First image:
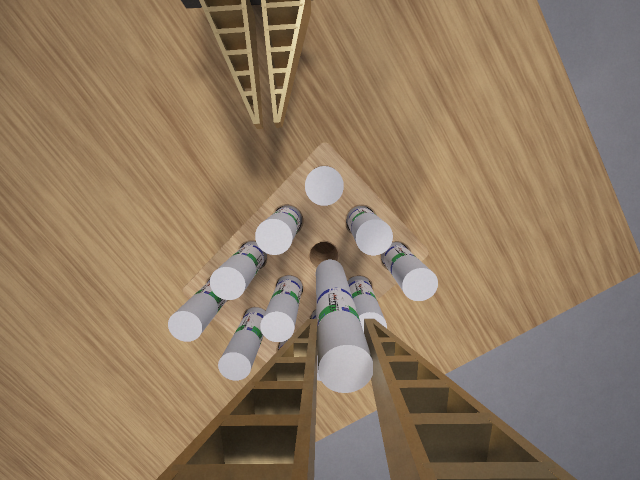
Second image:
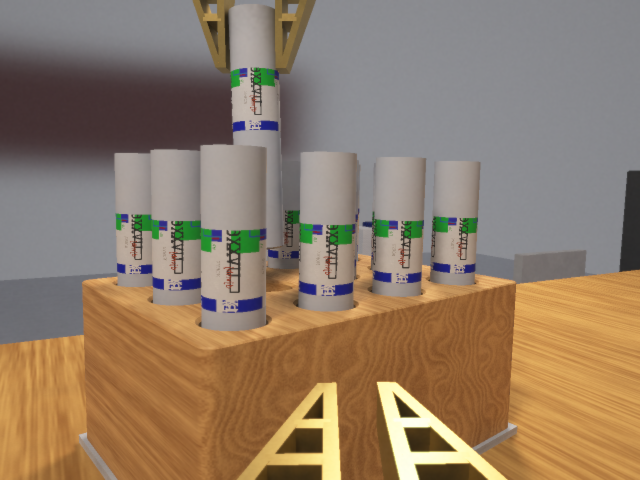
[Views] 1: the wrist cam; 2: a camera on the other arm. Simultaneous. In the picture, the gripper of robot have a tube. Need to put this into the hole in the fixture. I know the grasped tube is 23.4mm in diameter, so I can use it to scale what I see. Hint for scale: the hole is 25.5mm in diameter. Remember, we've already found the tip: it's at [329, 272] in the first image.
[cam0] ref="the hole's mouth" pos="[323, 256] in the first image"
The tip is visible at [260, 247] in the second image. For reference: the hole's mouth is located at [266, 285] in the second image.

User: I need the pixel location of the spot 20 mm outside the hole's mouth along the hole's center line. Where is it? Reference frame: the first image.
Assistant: [323, 263]
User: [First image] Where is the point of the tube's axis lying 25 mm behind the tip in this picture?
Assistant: [331, 284]
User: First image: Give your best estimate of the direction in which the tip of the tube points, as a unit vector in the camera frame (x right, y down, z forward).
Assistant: [-0.04, -0.24, 0.97]
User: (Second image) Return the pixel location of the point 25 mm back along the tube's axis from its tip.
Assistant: [259, 197]
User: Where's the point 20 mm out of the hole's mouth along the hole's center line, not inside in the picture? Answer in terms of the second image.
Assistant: [267, 245]
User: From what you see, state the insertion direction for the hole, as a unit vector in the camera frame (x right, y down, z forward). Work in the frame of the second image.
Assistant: [-0.02, 0.99, 0.10]
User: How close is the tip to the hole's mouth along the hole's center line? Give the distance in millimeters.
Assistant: 17.8 mm
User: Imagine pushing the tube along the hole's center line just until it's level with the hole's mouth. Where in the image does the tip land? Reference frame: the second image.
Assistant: [260, 281]
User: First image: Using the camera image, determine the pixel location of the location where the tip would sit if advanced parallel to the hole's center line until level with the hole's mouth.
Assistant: [329, 265]
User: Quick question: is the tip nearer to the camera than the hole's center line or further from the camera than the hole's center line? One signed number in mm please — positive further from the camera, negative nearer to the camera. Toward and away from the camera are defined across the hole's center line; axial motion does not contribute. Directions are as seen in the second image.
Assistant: 9.6
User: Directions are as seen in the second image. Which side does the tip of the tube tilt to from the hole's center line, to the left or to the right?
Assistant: right
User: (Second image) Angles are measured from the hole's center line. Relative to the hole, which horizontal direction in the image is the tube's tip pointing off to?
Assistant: Right
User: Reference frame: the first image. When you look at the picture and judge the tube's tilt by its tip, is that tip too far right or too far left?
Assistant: The tip is too far left.
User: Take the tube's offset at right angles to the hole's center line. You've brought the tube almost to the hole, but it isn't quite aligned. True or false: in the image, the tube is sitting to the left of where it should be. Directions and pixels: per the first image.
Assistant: False
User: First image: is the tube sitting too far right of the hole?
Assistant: yes
